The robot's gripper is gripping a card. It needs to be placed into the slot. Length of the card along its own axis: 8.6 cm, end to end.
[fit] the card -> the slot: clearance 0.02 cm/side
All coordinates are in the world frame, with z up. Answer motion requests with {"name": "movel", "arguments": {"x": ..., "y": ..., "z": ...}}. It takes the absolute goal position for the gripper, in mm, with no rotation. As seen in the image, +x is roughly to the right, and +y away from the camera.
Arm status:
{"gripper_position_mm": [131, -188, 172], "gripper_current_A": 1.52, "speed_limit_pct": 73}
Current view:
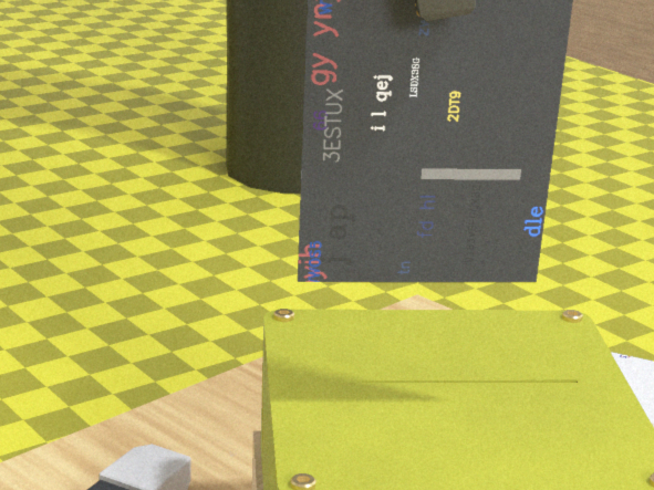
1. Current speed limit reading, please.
73%
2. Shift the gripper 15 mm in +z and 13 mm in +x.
{"name": "movel", "arguments": {"x": 144, "y": -188, "z": 187}}
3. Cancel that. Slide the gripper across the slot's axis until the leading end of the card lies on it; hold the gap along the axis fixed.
{"name": "movel", "arguments": {"x": 147, "y": -164, "z": 172}}
